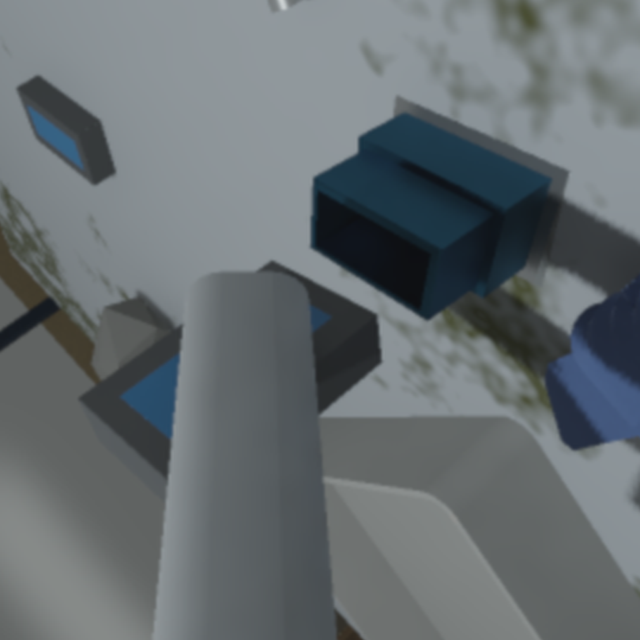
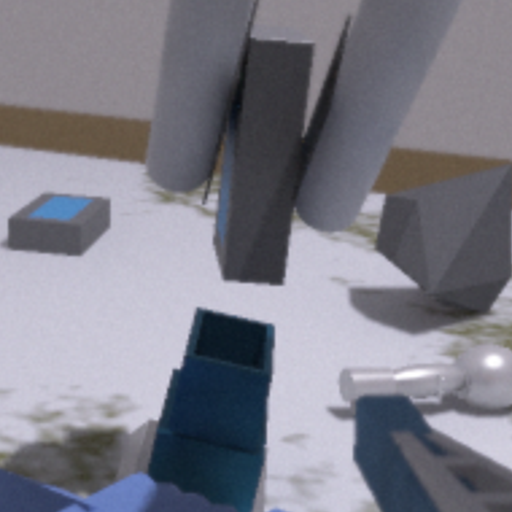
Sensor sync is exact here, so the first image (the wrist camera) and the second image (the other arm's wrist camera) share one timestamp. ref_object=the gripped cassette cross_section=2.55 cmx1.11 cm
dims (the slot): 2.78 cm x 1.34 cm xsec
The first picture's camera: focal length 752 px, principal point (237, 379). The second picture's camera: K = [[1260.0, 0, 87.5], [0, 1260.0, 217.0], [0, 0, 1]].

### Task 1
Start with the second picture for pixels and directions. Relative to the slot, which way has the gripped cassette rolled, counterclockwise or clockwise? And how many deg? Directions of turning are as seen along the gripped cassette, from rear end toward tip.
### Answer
Counterclockwise, 8°

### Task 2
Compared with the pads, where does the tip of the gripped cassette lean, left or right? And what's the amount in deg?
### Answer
Right, 8°

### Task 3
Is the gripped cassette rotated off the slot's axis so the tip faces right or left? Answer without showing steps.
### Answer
Right

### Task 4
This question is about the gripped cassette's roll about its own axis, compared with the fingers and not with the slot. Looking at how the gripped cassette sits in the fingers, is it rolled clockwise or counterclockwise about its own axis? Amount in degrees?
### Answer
Counterclockwise, 8°

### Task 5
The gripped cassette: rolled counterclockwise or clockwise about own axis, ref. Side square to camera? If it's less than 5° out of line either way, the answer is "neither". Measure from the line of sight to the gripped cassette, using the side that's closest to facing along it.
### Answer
Counterclockwise

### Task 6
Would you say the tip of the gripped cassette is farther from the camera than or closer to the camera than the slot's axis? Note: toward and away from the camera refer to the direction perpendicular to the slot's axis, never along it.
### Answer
Closer

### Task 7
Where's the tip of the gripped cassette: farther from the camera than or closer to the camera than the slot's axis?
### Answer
Closer
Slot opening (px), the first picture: (367, 249)
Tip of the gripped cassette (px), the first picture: (326, 308)
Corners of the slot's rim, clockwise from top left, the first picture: (317, 189), (431, 254), (420, 311), (314, 245)
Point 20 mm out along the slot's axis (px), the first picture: (291, 297)
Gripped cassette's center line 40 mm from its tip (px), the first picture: (149, 445)
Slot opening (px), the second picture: (232, 338)
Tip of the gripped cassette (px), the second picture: (246, 263)
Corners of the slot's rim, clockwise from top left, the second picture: (204, 310), (267, 325), (264, 370), (193, 354)
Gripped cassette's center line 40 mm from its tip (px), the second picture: (271, 53)
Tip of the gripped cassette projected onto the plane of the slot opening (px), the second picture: (227, 347)
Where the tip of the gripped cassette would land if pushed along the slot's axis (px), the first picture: (390, 266)

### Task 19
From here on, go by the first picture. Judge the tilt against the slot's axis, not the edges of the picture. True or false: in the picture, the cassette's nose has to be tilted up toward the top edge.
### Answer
False

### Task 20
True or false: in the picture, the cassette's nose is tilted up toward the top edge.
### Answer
True
